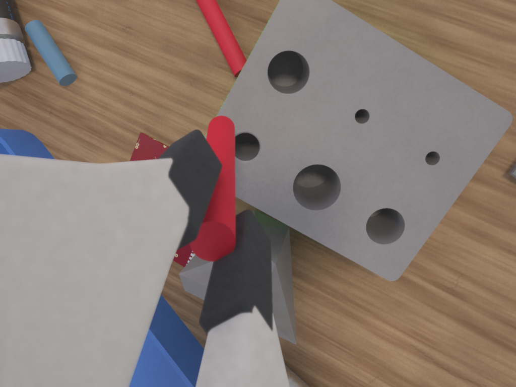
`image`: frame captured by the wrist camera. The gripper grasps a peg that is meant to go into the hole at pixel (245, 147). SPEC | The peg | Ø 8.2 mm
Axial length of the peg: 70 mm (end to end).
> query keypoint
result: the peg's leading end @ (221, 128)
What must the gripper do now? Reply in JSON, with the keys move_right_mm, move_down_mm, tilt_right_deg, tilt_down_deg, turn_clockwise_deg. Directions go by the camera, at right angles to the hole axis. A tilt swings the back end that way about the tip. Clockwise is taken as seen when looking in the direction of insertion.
{"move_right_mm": 6.6, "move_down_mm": 8.8, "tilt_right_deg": -3, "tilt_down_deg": -7, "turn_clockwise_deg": 0}
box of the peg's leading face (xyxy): [208, 115, 234, 141]
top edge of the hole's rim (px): (245, 132)
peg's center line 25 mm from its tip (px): (219, 156)
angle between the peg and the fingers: 8°
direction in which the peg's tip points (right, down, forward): [-0.04, -0.40, 0.91]
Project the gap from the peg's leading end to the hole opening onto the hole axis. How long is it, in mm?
Unclear from nearly end-on: probably 10 to 28 mm. A side view would help.
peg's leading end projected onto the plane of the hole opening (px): (225, 121)
